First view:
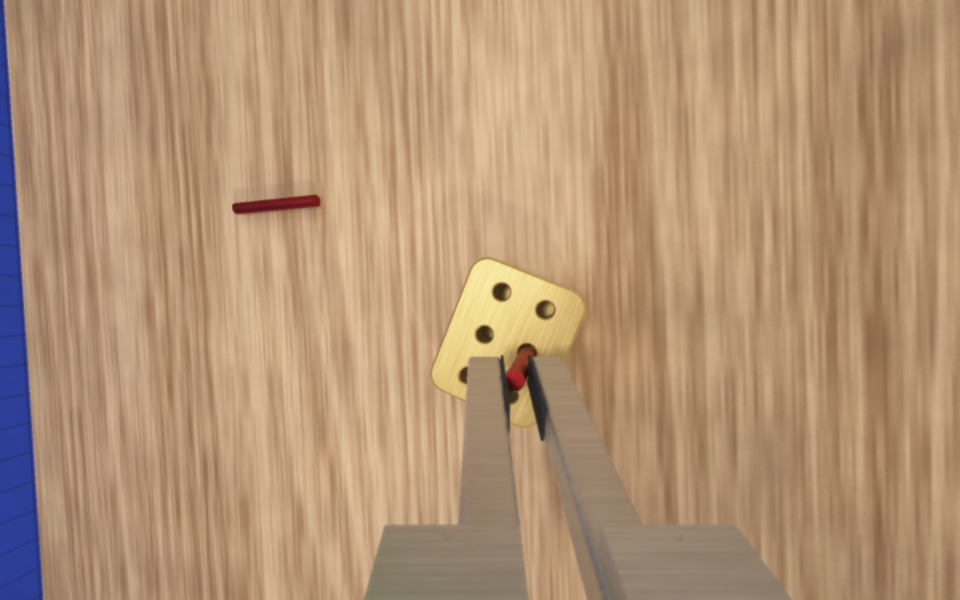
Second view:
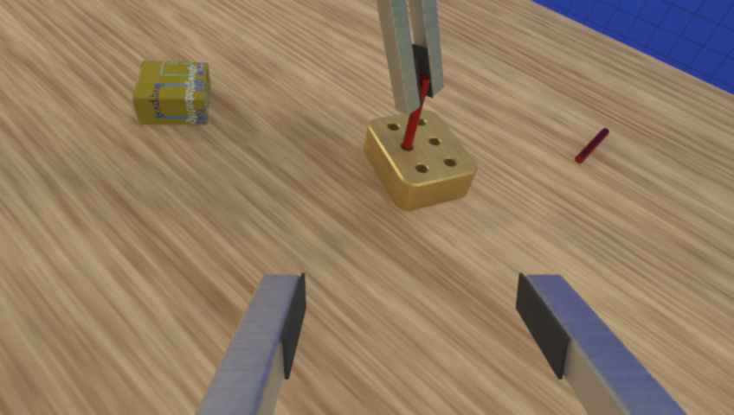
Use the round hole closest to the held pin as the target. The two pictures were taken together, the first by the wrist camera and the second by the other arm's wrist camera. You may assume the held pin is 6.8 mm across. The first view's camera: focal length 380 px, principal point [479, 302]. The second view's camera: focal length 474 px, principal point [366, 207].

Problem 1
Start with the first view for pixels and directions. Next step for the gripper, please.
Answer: It's lined up and straight, so guide it straight in.
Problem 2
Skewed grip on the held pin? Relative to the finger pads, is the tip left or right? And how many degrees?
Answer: Right, 11°
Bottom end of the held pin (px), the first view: [526, 353]
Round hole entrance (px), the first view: [526, 353]
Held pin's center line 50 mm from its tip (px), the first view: [515, 379]
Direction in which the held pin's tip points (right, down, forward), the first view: [0.20, -0.03, 0.98]
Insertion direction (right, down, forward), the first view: [0.20, -0.03, 0.98]
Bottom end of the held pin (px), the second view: [406, 145]
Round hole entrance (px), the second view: [407, 146]
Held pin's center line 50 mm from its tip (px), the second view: [423, 80]
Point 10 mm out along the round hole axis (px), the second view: [410, 134]
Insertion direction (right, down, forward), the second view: [-0.13, 0.66, 0.74]
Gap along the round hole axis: 0.2 mm
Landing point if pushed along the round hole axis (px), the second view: [406, 146]
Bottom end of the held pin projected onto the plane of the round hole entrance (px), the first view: [526, 353]
